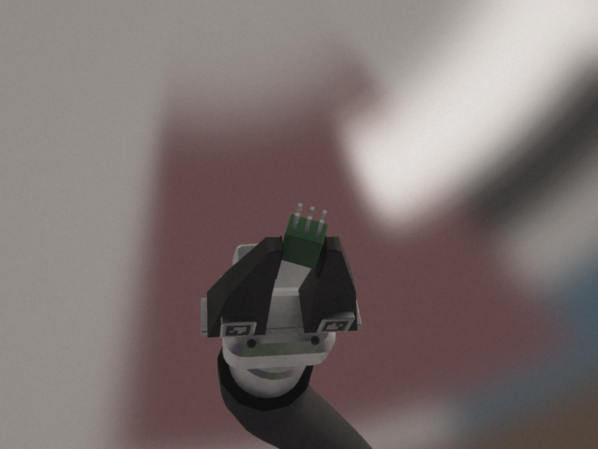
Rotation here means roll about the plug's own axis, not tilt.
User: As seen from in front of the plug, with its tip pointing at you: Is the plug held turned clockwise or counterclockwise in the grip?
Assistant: Clockwise
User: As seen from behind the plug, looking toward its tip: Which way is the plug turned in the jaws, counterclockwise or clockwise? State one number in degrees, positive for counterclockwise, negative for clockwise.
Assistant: 21
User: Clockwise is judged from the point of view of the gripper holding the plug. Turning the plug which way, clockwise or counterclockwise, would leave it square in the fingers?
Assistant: Clockwise
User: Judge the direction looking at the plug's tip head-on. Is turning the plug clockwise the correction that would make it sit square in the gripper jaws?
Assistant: No
